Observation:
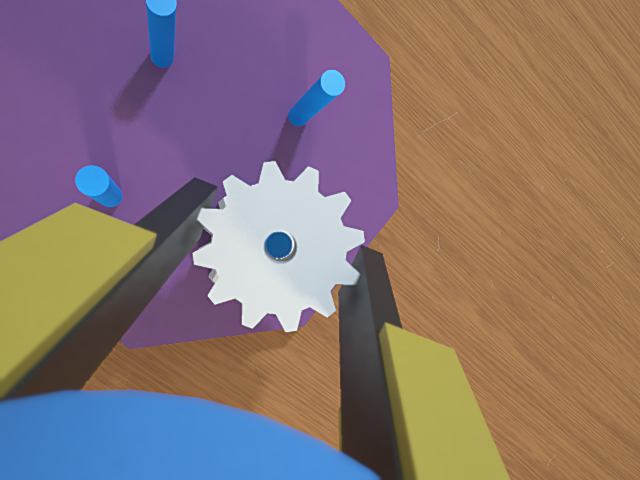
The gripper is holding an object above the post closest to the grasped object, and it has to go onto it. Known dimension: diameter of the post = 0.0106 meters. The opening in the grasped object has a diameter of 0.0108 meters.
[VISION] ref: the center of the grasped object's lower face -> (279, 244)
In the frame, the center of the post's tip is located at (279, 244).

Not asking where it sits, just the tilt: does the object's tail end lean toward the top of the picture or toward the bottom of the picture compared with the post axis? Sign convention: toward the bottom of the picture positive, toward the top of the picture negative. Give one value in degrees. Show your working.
Leading end at (279, 244)
20 mm back along its center line: (280, 246)
If it were straight, that would be at (293, 244)
The difference has a component of 2.8 px toward the bottom of the picture
At about 3.05 px/mm, that's 2.8 / 3.05 = 0.9 mm
Its tail end leans asin(0.9 / 20) = 3° that way, so its leading end points toward the top of the picture
Final answer: +3

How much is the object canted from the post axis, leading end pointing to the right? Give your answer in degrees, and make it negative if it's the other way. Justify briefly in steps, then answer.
Leading end at (279, 244)
20 mm back along its center line: (280, 246)
If it were straight, that would be at (293, 244)
The difference has a component of 12.6 px to the left
At about 2.96 px/mm, that's 12.6 / 2.96 = 4.3 mm
Its tail end leans asin(4.3 / 20) = 12° that way, so its leading end points to the right
Final answer: +12

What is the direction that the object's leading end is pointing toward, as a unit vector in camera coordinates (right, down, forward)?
[-0.12, -0.04, 0.99]

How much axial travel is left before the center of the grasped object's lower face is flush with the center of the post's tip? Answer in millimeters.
Unclear from nearly end-on: roughly 2 to 21 mm. A look from the side would help.

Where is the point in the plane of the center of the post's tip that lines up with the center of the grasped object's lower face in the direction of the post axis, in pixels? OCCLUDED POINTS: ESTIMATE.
(272, 243)
